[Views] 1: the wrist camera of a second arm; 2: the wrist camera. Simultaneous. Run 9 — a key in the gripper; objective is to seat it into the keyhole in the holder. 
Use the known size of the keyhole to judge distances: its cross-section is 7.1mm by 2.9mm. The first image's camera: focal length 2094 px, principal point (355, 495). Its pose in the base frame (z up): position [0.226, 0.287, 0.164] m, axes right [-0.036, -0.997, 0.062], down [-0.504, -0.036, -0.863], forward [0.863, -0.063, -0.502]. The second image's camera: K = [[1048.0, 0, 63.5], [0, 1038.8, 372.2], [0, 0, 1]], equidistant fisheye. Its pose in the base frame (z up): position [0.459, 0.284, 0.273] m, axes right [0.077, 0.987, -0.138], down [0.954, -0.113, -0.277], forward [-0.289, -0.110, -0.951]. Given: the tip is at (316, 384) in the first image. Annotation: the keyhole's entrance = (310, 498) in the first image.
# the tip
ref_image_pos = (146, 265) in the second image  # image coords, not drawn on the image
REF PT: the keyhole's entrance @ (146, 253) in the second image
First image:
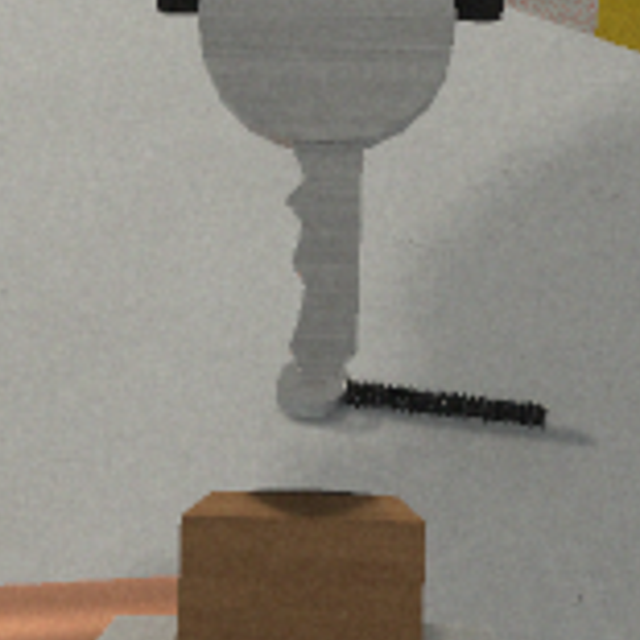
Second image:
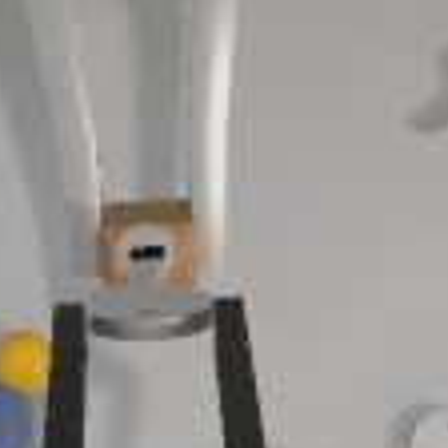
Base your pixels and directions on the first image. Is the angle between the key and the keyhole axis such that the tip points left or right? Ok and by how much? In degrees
0 degrees
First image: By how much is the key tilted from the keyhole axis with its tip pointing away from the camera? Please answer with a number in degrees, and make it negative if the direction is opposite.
0
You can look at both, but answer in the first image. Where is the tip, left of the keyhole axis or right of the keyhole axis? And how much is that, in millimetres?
0.1 mm right
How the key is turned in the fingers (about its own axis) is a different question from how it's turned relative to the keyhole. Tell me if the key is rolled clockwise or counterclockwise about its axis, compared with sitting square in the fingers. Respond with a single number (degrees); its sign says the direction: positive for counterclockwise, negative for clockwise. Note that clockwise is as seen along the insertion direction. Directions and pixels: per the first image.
0
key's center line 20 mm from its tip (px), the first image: (323, 150)
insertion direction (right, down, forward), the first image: [-0.03, 0.99, -0.11]
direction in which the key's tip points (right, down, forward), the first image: [-0.03, 0.99, -0.11]
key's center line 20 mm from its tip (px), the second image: (148, 292)
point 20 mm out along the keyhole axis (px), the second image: (148, 278)
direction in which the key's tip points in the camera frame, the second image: [0.06, -0.34, 0.94]
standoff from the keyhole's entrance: 9.6 mm
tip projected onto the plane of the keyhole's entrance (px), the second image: (146, 253)
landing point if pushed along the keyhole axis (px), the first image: (312, 498)
